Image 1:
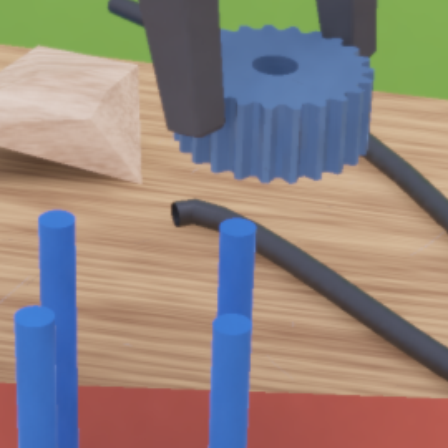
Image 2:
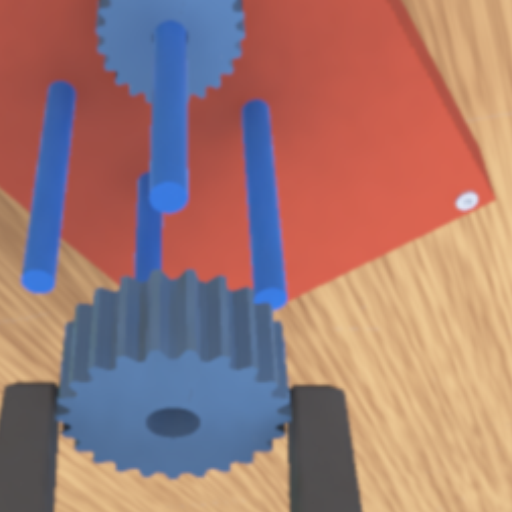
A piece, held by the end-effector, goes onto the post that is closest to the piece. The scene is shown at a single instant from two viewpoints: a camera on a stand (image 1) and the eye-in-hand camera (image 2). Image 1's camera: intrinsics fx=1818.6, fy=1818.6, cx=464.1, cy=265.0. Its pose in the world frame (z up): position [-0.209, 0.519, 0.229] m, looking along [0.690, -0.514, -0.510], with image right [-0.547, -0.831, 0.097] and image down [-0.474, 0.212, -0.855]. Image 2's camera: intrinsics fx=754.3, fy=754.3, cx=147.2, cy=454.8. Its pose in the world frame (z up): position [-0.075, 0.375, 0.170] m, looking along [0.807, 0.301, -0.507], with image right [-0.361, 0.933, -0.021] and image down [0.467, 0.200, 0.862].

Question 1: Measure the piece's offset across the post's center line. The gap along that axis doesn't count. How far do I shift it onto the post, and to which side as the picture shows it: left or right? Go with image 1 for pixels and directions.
4.6 mm to the left

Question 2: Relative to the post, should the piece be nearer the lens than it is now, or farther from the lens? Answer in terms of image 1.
Farther

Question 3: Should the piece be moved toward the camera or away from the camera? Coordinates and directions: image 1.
away from the camera

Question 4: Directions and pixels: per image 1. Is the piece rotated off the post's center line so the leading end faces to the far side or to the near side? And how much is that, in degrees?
0°

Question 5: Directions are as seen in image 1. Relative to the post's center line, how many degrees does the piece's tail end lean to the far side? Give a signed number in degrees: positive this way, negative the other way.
0

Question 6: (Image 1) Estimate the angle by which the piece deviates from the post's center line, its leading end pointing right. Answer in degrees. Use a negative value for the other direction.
0
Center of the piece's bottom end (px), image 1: (271, 137)
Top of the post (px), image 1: (232, 324)
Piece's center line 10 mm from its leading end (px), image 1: (274, 73)
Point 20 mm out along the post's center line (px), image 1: (236, 211)
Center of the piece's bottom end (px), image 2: (173, 347)
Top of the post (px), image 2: (168, 198)
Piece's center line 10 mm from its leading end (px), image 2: (173, 413)
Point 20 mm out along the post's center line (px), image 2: (167, 293)
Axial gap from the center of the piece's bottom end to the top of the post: 35.2 mm
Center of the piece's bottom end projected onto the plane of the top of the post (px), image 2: (174, 162)
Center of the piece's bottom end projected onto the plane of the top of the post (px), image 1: (261, 342)
